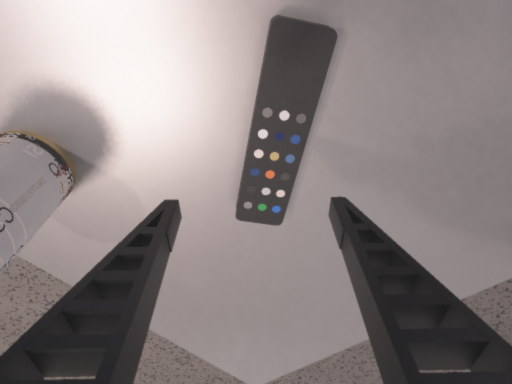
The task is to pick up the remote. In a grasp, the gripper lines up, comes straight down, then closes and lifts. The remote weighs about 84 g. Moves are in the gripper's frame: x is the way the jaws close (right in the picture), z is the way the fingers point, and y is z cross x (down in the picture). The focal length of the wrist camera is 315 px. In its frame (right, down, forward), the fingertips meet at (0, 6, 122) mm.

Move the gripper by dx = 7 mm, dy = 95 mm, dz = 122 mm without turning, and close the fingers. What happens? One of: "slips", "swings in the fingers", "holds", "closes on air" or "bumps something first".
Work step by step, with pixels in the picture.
Open fingertips: (230, 211) and (296, 210)
Their height above the table: 6 mm
Way in: clear.
The fingers overlap it by 10 mm from their tips.
Width at the pads: 41 mm
Once gripped, the pads press on it about 5° from head-on.
Weight: about 84 g
Center of mass: (277, 137), 73 mm horizontally from the middle of where it's gripped
The pads can hold that.
Answer: holds
